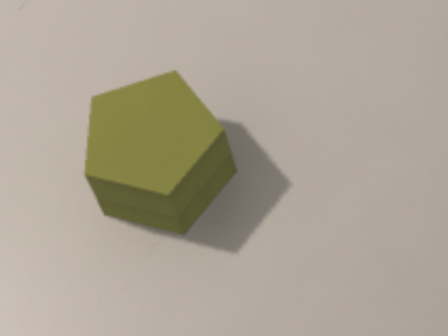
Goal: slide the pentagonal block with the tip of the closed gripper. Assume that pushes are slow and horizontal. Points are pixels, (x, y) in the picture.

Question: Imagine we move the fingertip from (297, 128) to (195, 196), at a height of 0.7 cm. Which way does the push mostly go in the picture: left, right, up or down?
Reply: left

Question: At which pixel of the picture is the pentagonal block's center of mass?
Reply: (157, 153)

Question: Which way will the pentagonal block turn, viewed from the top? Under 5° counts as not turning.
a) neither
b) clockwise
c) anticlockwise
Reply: b
